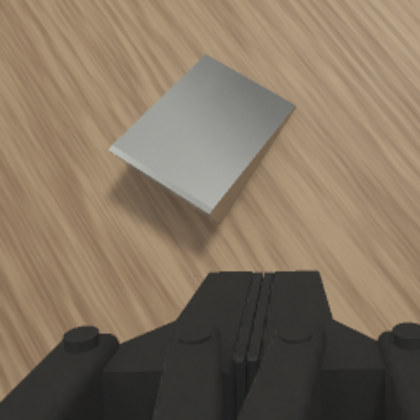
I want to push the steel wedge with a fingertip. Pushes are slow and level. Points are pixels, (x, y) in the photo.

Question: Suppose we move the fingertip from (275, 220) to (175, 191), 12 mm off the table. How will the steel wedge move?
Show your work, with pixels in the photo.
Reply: In the photo, it goes mostly left.
The center of mass is at (199, 145).
The push's line passes below the center of mass.
Pushing left, below the center of mass, turns it clockwise.
Answer: It slides, and turns clockwise by about 45° (seen from above).
